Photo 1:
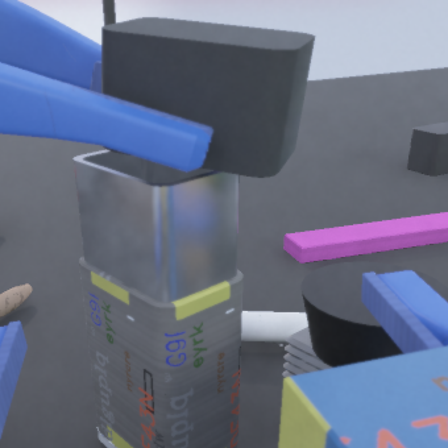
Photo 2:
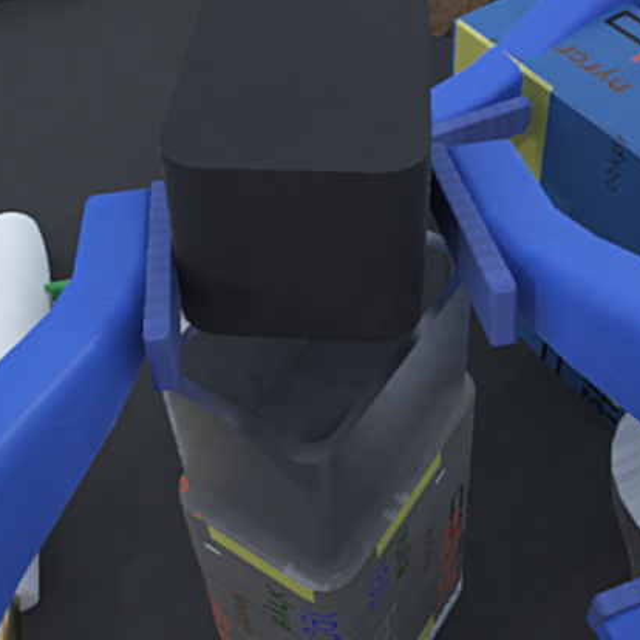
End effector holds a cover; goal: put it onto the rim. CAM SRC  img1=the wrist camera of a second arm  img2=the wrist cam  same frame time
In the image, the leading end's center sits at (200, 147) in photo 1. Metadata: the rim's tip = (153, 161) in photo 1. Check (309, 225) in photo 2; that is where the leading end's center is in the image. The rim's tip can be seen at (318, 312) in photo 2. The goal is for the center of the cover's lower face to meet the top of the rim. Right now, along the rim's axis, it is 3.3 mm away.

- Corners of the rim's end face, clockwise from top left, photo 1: (67, 157), (147, 140), (247, 165), (160, 189)
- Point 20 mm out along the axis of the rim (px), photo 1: (148, 62)
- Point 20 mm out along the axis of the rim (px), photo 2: (307, 184)
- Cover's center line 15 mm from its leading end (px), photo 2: (306, 119)
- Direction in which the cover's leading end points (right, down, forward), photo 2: [0.06, 0.78, 0.62]
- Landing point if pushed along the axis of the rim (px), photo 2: (311, 244)
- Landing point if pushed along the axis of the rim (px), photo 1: (200, 162)
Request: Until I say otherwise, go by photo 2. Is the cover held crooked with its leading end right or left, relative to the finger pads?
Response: Left
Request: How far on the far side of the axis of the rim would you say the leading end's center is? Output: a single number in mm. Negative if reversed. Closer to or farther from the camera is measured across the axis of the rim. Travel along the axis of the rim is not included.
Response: 10
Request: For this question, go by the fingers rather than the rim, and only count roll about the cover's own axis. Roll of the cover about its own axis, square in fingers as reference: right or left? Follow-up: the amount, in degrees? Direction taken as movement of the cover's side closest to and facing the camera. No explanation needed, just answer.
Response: Left, 11°
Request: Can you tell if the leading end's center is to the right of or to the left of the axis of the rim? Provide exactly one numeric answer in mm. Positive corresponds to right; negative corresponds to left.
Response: 0
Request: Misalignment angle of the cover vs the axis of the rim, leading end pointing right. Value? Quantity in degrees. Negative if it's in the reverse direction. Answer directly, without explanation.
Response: -3
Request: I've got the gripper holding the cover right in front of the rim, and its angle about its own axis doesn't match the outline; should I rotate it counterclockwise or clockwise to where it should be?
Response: Rotate it 30° clockwise.
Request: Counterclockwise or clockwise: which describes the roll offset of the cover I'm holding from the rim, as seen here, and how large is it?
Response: Counterclockwise, 30°.
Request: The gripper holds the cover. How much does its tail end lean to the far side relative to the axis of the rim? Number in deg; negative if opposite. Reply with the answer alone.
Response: 6
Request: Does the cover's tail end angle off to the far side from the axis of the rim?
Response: Yes
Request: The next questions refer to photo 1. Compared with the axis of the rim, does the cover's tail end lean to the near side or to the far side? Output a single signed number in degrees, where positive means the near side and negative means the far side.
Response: 4
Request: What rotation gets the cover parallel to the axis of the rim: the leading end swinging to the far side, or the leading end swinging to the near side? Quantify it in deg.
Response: Near side, 4°
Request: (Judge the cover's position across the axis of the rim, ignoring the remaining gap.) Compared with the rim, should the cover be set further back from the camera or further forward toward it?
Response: Further back
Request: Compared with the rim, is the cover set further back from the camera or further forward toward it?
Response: Further forward
